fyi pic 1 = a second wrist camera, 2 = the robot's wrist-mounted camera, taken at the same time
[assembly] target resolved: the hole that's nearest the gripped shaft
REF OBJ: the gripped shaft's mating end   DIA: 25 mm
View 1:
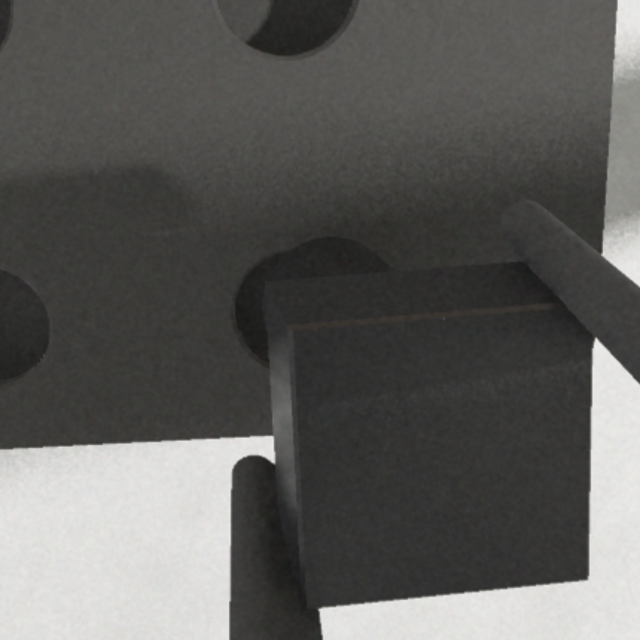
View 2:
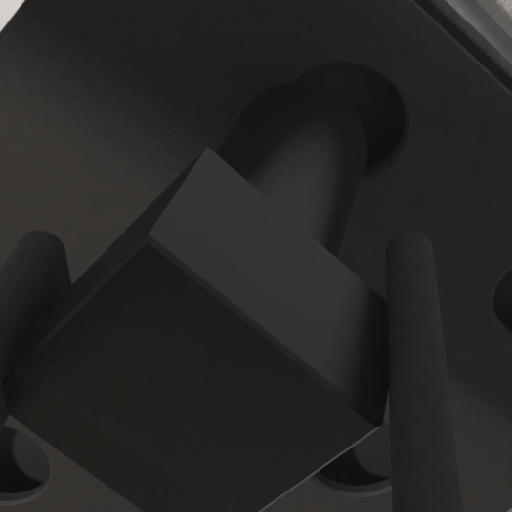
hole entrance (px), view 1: [298, 312]
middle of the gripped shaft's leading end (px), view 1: [329, 303]
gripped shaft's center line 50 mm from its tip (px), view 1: [396, 393]
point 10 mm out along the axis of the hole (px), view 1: [302, 331]
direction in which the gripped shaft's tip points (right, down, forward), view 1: [-0.09, -0.21, 0.97]
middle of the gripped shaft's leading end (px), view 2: [301, 145]
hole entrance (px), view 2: [341, 124]
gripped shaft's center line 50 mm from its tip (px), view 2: [229, 301]
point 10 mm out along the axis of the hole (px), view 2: [340, 146]
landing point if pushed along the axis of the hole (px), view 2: [304, 124]
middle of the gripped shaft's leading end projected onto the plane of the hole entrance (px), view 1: [324, 286]

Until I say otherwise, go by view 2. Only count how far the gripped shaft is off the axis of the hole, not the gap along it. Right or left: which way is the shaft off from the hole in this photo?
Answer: It's off to the left.

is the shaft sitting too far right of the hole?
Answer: no

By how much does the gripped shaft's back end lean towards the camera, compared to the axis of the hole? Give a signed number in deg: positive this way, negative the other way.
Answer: -1

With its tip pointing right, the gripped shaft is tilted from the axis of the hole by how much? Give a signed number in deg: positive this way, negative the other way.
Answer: 8

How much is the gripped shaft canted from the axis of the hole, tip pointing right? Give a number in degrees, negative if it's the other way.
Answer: 8

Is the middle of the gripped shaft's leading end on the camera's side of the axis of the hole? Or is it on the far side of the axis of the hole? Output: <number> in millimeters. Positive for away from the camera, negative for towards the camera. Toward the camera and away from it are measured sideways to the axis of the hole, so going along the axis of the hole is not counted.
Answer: 1.0

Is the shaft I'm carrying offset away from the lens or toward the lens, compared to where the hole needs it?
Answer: It's offset away from the lens.
